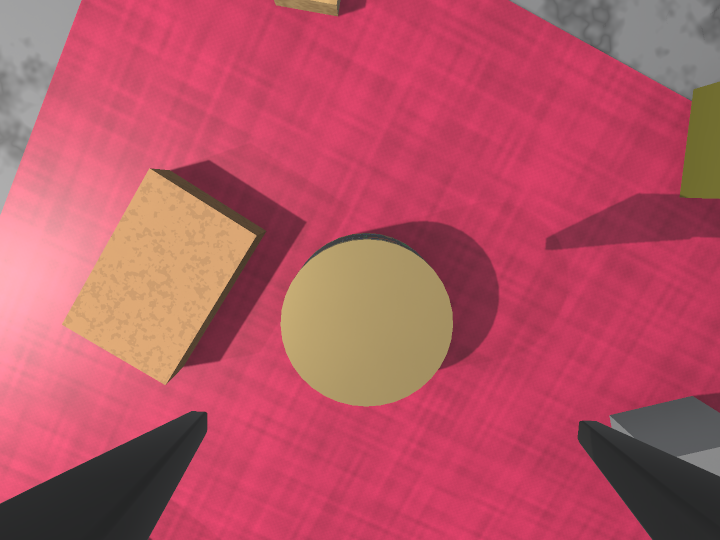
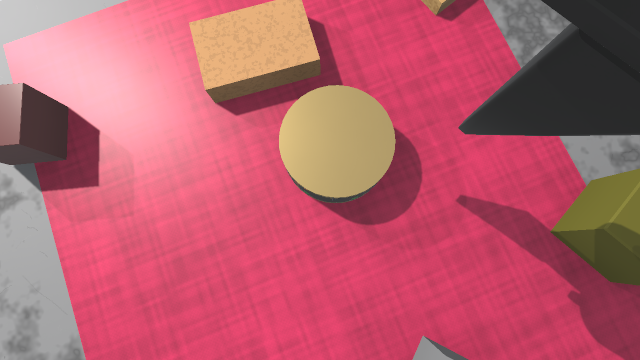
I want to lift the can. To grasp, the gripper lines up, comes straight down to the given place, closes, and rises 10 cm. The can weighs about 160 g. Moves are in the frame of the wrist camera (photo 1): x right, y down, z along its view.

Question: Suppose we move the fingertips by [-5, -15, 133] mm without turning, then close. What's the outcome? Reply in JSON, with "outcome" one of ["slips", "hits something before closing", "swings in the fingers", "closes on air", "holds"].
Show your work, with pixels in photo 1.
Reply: Open fingertips: [277, 315] and [456, 319]
Their height above the table: 19 mm
Way in: clear.
The fingers overlap it by 16 mm from their tips.
Width at the pads: 84 mm
Once gripped, the pads press on it head-on.
Weight: about 160 g
Center of mass: [366, 316], 0 mm horizontally from the middle of where it's gripped
The pads can hold that.
Answer: {"outcome": "holds"}

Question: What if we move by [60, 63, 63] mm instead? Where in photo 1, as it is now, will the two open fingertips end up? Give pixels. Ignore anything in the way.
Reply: [416, 533] and [661, 539]

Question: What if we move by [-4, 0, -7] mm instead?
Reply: [181, 430] and [573, 439]

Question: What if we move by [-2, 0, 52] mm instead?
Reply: [246, 376] and [506, 382]

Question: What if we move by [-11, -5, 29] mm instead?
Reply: [202, 375] and [503, 383]

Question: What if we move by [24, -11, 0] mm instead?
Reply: [302, 379] and [673, 388]
